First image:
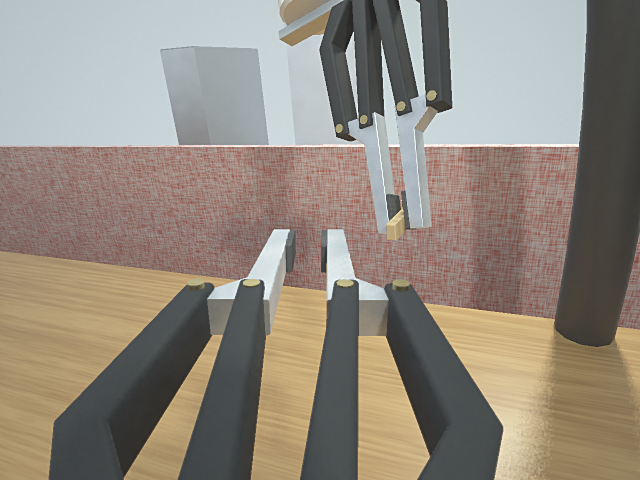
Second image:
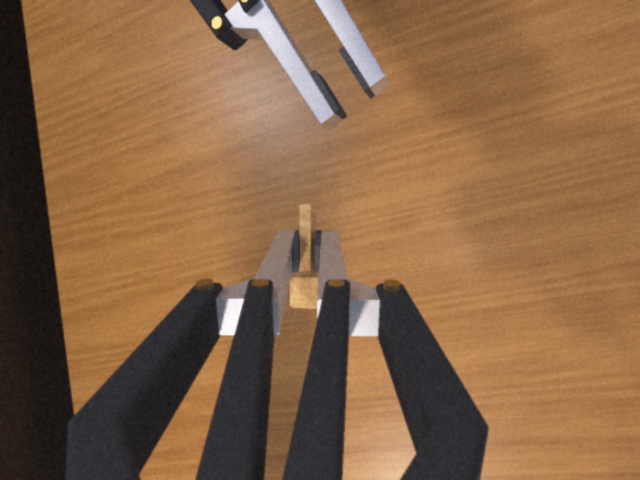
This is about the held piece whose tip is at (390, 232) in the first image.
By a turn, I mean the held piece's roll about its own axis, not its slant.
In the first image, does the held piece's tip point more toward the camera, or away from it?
Toward
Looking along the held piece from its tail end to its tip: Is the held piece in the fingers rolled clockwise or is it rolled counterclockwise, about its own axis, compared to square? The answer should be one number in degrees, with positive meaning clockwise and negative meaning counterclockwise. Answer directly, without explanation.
-14
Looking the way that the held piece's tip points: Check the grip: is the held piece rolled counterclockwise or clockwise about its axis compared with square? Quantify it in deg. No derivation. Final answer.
14 degrees counterclockwise
